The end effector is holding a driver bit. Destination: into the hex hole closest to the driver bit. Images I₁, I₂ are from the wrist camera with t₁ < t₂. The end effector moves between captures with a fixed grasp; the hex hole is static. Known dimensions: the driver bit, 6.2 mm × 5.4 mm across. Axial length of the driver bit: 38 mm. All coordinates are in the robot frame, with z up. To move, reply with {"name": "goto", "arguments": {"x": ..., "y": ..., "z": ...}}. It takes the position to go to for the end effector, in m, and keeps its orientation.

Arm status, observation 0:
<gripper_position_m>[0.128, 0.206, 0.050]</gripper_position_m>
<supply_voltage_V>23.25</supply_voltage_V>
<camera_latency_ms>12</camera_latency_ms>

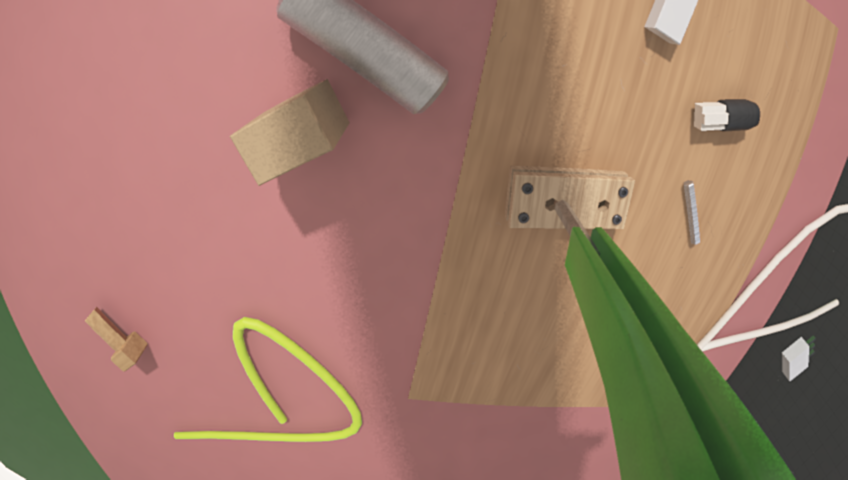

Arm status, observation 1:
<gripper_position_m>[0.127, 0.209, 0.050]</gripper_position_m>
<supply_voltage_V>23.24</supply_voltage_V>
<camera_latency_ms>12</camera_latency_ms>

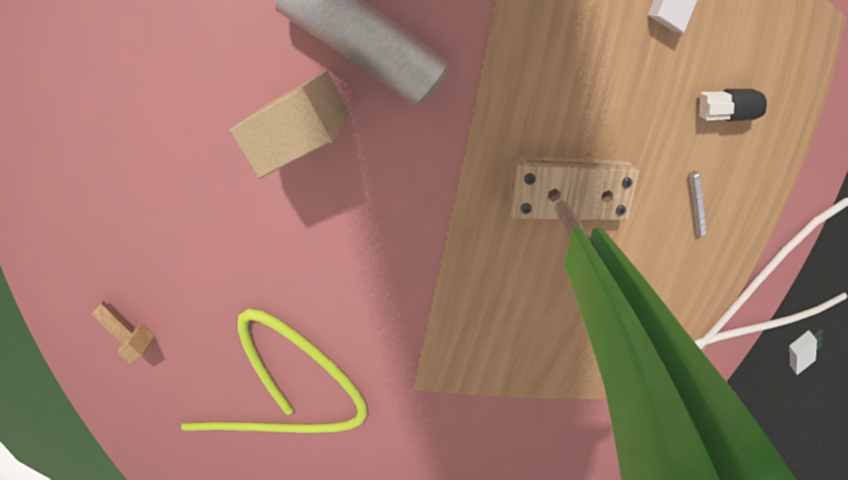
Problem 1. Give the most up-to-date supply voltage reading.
23.24 V
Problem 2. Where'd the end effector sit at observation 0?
[0.128, 0.206, 0.050]
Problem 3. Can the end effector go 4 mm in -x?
{"name": "goto", "arguments": {"x": 0.123, "y": 0.209, "z": 0.050}}
